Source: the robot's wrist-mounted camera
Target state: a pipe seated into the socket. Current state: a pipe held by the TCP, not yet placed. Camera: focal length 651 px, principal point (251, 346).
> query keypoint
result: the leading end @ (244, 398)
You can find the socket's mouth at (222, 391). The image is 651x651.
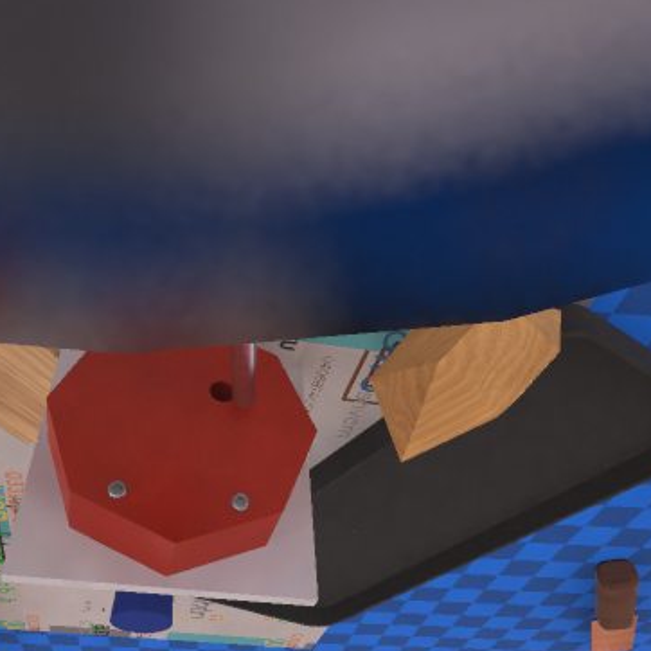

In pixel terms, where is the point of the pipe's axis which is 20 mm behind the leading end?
(243, 349)

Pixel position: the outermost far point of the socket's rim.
(225, 382)

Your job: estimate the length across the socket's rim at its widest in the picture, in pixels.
26 px

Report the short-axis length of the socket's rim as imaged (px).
20 px

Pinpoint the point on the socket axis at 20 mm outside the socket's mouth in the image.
(235, 343)

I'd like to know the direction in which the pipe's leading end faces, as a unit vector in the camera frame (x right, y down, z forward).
[0.00, 0.67, 0.74]

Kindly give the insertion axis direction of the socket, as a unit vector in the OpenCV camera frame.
[-0.20, 0.66, 0.72]

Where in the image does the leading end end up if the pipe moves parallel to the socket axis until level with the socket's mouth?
(242, 404)

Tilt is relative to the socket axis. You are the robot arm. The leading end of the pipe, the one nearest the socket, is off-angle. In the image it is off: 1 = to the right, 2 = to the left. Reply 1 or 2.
1

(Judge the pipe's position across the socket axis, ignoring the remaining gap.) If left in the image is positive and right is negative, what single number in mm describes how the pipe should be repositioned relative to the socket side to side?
+6 mm

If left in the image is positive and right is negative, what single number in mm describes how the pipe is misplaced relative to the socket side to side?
-6 mm

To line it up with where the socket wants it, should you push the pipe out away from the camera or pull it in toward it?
Push out

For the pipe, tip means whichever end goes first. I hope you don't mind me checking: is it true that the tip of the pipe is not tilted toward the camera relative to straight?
Yes

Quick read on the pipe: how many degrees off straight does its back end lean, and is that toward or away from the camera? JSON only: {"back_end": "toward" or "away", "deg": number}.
{"back_end": "toward", "deg": 3}
